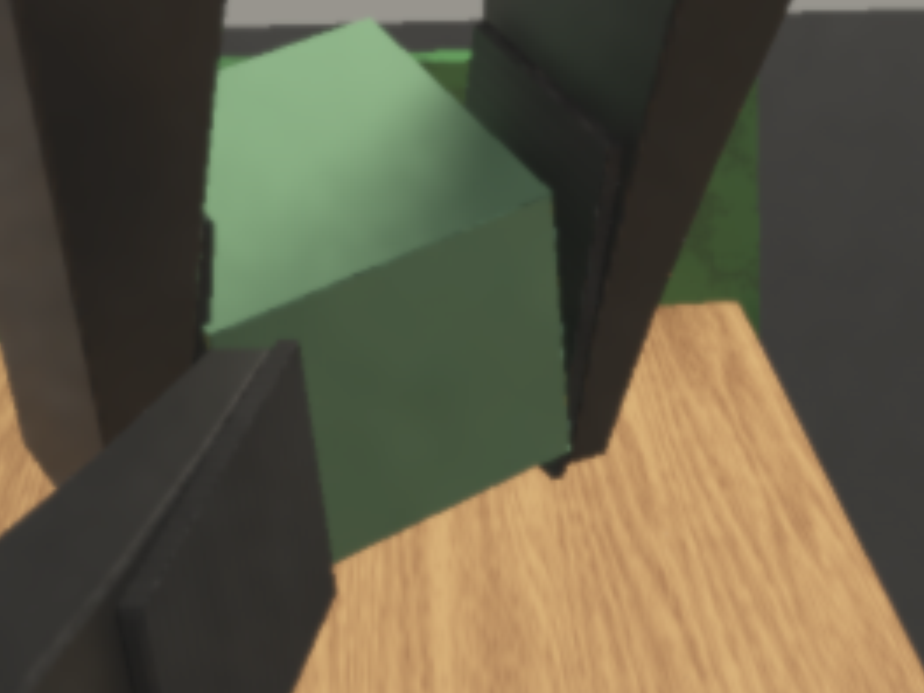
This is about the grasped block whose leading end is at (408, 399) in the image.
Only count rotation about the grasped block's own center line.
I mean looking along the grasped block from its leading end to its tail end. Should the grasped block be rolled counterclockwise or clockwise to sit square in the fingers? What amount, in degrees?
13 degrees clockwise
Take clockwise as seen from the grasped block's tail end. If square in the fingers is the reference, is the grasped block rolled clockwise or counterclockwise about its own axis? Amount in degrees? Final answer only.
13 degrees clockwise
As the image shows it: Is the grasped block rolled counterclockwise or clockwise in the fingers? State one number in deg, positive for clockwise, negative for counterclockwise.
-13
